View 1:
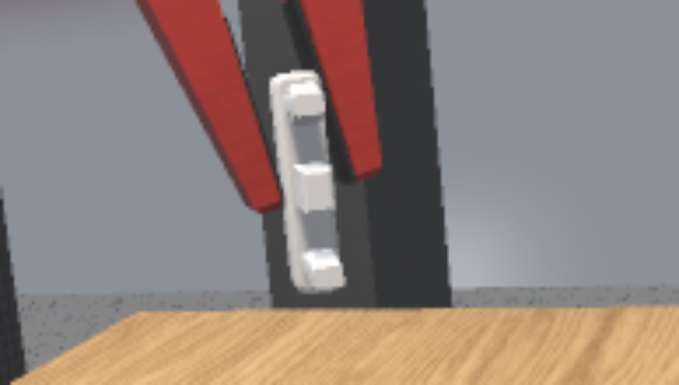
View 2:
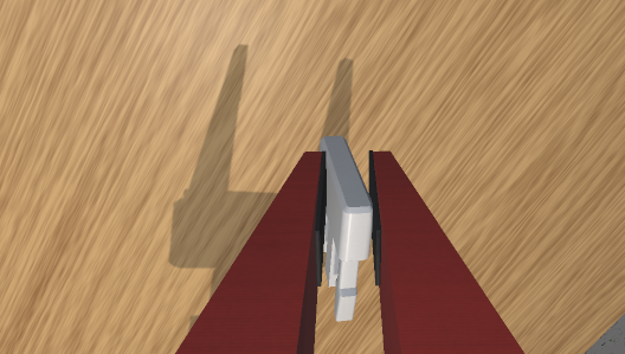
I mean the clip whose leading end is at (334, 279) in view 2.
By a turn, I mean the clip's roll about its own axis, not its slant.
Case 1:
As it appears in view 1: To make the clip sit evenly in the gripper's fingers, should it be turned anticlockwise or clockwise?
Anticlockwise
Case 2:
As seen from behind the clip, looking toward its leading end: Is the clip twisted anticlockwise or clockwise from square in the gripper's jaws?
Anticlockwise
